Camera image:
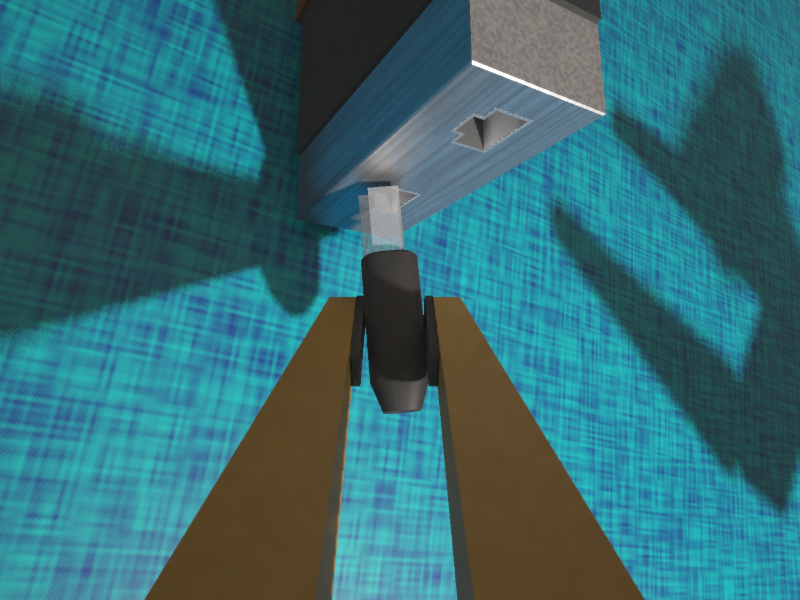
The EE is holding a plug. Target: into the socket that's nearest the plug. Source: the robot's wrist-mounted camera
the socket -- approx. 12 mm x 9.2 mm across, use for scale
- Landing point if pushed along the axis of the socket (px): (383, 189)
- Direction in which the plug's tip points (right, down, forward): [-0.09, -0.96, 0.25]
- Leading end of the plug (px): (383, 197)
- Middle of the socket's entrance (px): (391, 200)
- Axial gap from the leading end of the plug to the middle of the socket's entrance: 2 mm
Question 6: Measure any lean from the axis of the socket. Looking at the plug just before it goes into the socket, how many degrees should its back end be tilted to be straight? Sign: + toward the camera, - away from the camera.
-2°
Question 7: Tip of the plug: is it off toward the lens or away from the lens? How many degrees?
Away from the lens, 2°
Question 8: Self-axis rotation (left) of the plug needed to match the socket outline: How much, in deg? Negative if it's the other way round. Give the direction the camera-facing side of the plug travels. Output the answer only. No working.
-30
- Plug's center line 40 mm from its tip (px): (399, 375)
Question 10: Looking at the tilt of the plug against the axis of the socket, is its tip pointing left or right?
Left
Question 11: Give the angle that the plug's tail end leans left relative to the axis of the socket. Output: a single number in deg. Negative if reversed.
-5
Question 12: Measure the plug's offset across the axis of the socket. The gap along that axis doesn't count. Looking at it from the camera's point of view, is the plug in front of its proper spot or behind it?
front
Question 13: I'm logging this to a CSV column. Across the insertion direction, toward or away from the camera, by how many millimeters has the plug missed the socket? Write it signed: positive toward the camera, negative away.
6
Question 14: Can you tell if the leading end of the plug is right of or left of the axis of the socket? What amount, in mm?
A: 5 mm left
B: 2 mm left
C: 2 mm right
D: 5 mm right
B
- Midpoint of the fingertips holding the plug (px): (394, 308)
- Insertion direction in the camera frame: [0.00, -0.98, 0.22]
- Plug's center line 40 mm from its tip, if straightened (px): (382, 377)
